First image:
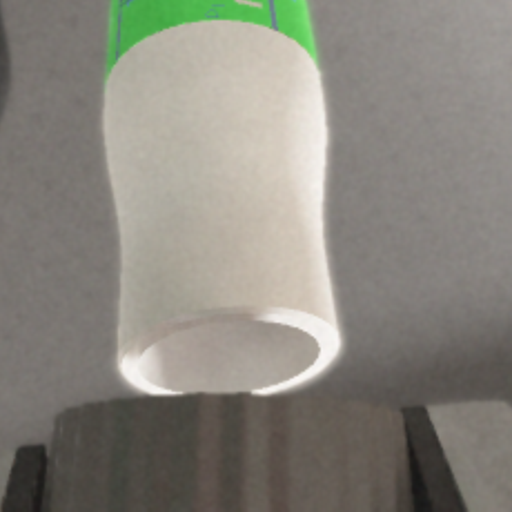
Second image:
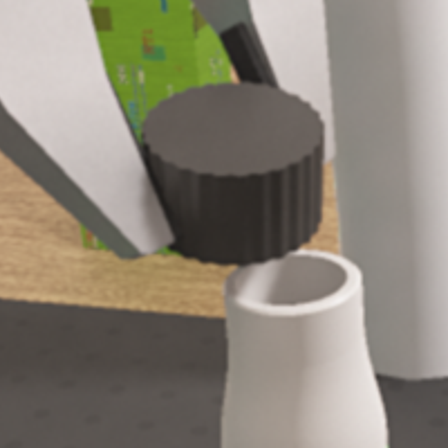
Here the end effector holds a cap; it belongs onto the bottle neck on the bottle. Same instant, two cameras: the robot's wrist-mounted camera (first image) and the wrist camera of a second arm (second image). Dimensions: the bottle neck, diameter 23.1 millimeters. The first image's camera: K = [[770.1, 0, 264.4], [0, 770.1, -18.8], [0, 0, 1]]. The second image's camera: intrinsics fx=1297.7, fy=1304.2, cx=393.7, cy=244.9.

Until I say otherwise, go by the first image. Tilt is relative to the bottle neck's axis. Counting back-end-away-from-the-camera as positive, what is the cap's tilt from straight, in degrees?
10 degrees
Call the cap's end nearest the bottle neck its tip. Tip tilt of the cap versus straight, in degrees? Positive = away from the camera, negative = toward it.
-10°
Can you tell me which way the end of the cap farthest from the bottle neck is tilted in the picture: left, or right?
Left
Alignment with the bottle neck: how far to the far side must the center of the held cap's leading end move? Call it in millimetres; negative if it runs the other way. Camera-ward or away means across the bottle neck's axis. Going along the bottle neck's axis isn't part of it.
11.2
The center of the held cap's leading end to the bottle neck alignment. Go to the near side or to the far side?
Far side
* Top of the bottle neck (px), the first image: (230, 360)
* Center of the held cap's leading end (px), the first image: (230, 422)
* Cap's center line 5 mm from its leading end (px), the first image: (229, 492)
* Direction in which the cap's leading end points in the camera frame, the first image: [0.00, -0.80, 0.60]
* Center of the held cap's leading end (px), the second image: (235, 214)
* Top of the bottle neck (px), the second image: (291, 279)
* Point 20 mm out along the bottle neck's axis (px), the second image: (282, 167)
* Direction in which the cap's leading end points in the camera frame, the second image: [-0.05, 0.81, 0.59]
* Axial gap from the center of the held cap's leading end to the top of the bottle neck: 9.3 mm
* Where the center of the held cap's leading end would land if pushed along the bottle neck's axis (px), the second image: (240, 264)
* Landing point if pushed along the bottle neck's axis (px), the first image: (224, 313)
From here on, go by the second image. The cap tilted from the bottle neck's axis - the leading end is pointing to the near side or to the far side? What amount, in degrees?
Far side, 11°
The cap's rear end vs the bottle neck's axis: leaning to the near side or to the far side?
Near side
